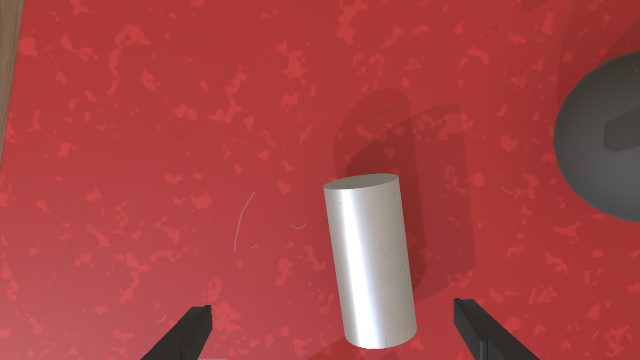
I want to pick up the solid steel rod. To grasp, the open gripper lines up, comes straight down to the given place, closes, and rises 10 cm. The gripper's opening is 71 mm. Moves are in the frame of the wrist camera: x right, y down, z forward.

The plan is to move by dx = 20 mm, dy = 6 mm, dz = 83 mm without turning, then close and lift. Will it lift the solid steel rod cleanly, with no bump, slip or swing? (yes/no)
yes

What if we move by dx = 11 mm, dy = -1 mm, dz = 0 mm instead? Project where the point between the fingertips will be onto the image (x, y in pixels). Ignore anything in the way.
(369, 308)

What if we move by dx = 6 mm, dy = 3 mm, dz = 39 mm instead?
(344, 293)

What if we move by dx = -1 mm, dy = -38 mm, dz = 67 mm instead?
(326, 182)

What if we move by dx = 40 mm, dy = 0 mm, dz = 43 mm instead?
(433, 282)

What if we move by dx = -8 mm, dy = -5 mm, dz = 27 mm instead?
(308, 279)

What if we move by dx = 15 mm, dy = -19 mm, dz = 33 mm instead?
(371, 235)
